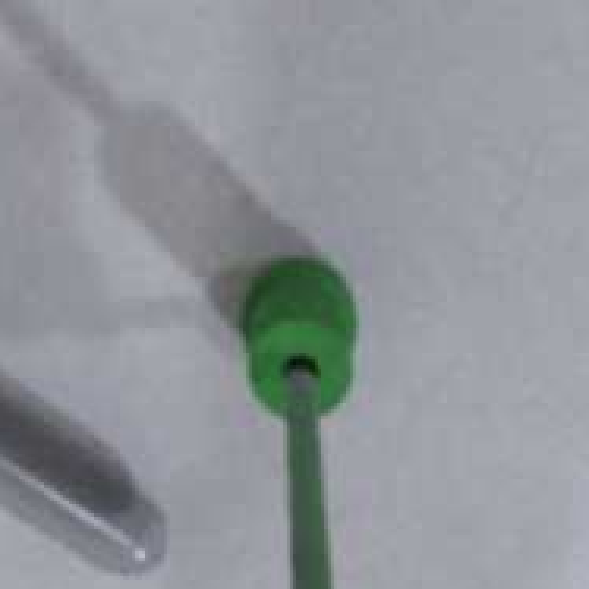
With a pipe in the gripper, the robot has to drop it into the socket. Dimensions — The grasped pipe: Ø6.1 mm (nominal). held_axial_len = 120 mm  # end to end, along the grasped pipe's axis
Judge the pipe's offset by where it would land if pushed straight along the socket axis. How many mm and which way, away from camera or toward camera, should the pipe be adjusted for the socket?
1 mm away from the camera.
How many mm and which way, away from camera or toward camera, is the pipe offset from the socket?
1 mm toward the camera.
